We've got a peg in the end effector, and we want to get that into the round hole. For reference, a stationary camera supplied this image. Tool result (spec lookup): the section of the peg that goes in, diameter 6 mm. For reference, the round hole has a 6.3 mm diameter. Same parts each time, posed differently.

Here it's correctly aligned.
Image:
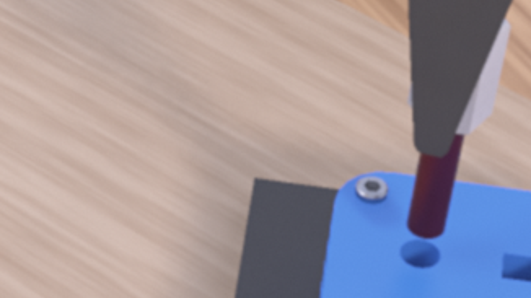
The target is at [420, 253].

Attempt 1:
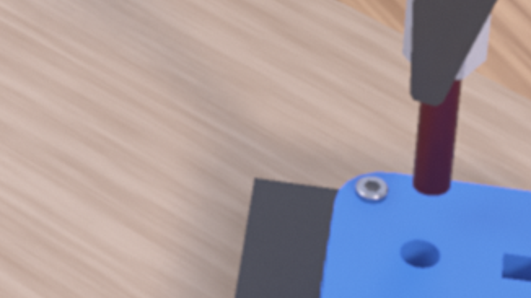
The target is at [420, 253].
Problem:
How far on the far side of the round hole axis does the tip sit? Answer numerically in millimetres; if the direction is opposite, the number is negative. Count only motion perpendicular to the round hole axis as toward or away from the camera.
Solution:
7.9
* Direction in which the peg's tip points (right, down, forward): [0.07, 0.76, 0.65]

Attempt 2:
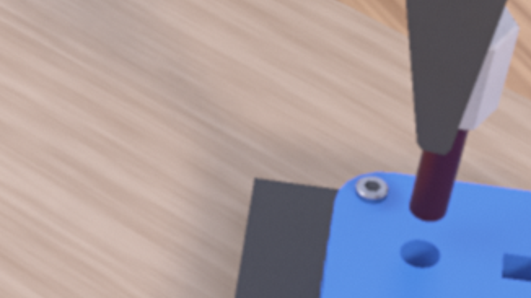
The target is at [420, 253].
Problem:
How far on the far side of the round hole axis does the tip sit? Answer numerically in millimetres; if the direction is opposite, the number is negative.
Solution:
3.8
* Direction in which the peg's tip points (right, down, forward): [0.01, 0.62, 0.78]

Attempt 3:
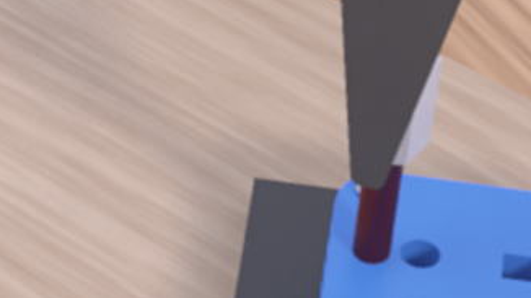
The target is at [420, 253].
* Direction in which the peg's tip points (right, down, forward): [0.05, 0.68, 0.73]
